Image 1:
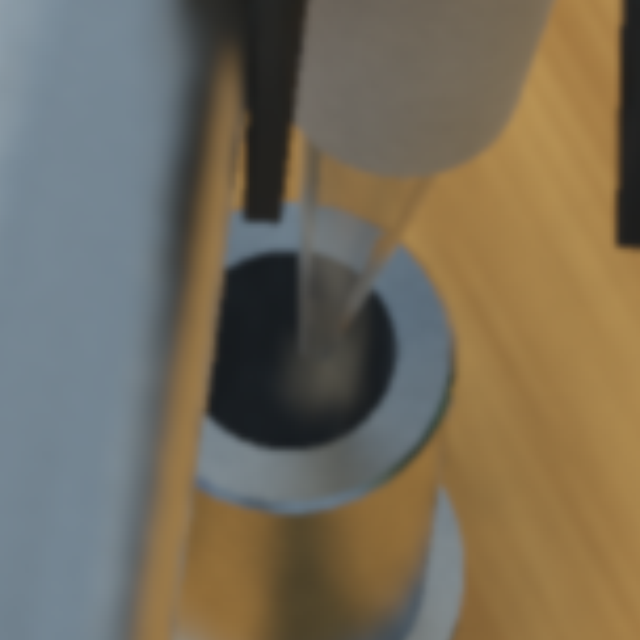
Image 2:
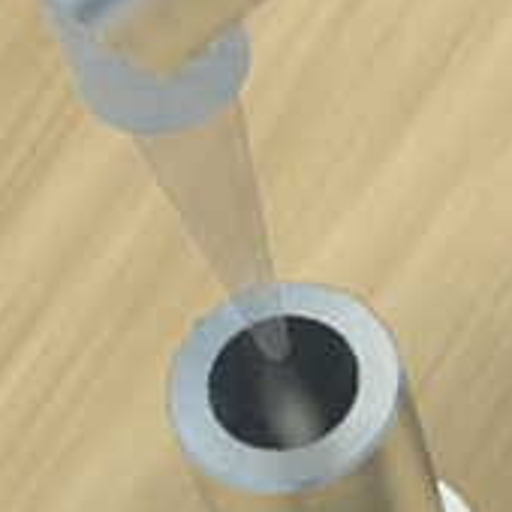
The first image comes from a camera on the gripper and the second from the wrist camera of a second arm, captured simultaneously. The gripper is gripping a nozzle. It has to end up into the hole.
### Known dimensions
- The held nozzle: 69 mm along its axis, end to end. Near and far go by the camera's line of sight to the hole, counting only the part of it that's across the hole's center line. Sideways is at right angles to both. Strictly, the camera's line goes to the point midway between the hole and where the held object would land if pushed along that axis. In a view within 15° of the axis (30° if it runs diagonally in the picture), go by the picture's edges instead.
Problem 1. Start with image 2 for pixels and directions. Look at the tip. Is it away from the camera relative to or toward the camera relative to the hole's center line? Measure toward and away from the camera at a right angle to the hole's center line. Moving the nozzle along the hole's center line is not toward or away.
away

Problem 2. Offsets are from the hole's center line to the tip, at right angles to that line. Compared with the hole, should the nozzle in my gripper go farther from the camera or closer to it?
It should go closer to the camera.

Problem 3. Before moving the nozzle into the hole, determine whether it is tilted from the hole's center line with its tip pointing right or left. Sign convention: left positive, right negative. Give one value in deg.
-1

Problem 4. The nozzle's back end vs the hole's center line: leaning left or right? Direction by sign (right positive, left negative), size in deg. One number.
-1

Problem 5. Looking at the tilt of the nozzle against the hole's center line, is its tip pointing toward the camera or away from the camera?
toward

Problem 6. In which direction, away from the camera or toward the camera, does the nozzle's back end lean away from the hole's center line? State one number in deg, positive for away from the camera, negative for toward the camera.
5

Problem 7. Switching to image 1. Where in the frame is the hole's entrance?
(289, 349)

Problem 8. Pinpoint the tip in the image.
(315, 346)

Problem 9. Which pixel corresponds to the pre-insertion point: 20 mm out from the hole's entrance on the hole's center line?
(298, 173)

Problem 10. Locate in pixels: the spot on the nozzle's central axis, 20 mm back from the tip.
(366, 170)

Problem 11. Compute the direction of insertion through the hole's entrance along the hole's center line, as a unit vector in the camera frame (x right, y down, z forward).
[-0.08, 0.49, 0.87]

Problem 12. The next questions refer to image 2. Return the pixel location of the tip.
(277, 350)

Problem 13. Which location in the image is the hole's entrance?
(283, 382)

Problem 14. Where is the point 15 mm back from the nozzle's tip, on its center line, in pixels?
(225, 219)

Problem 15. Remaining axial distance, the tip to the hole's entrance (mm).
1.9 mm

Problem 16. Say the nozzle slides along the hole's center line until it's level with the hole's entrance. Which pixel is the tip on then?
(282, 364)

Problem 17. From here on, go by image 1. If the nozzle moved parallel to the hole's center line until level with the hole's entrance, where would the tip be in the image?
(314, 361)
